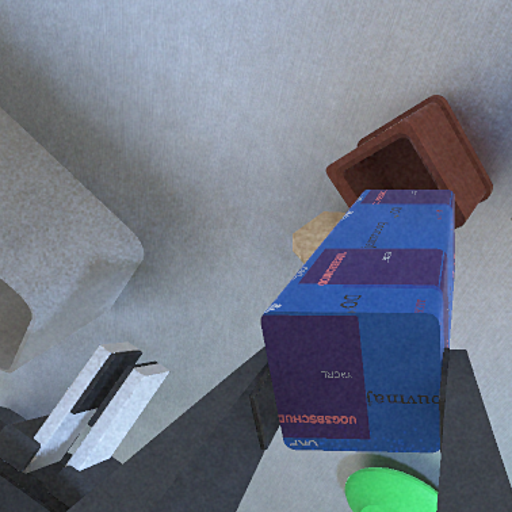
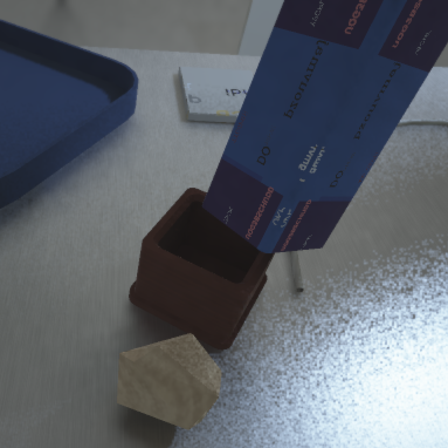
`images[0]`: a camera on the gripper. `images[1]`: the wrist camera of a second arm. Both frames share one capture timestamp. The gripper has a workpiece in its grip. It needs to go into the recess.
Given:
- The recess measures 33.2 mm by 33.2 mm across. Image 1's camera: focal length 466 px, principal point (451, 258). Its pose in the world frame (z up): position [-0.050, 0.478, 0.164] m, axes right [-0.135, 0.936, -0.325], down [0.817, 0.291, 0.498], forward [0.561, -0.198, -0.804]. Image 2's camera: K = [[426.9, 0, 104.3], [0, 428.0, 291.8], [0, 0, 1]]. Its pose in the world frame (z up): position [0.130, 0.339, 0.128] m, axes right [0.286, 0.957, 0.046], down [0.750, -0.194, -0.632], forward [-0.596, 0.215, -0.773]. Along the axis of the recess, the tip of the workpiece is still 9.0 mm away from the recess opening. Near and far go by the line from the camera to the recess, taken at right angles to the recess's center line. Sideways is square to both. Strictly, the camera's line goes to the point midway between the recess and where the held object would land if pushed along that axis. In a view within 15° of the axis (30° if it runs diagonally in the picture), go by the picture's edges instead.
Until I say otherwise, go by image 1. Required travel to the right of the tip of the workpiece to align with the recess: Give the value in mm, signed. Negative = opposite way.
-13.8

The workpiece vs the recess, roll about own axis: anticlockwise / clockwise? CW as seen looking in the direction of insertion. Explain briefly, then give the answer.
Across its tip, its midline runs from (365, 233) to (454, 233)
Matched to the recess, that would run from (372, 253) to (448, 212)
So it's rolled about 30° clockwise
Answer: clockwise

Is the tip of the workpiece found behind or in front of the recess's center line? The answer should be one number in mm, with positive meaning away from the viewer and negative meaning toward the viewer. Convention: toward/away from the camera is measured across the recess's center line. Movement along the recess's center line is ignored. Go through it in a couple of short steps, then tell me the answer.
Image 1: tip at (409, 233), recess at (393, 195)
Image 2: tip at (261, 226), recess at (216, 234)
Let g be the gap along the axis, d the offset away from image 1's camera, and s the offset to the right in image 1
s ≈ 13.8 mm
In image 1 it looks 5.0 mm out along the axis: 0.57 g + 0.82 d - 0.06 s = 5.0
In image 2 it looks 7.2 mm out along the axis: 0.76 g - 0.65 d + 0.06 s = 7.2
Solving: g = 9.1 mm, d = 0.8 mm
Answer: +0.8

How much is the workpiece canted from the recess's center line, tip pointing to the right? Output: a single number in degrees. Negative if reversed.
-6

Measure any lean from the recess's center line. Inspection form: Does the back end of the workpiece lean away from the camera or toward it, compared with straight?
The back end leans 18° toward the camera.
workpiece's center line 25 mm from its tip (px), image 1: (400, 260)
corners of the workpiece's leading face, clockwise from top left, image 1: (361, 189), (454, 189), (455, 274), (368, 273)
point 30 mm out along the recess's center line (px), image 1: (354, 231)
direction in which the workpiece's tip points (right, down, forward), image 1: [0.04, -0.39, 0.92]
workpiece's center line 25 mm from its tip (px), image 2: (296, 156)
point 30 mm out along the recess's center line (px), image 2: (239, 165)
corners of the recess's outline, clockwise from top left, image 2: (195, 195), (273, 228), (241, 281), (156, 241)
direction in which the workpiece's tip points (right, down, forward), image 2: [-0.24, 0.79, 0.56]
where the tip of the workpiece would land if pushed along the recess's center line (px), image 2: (253, 244)
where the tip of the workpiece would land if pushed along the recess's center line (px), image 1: (419, 222)

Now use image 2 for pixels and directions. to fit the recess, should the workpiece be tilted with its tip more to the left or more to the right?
right

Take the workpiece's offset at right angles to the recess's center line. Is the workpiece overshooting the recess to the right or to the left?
right

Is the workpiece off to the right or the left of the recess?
It's off to the right.
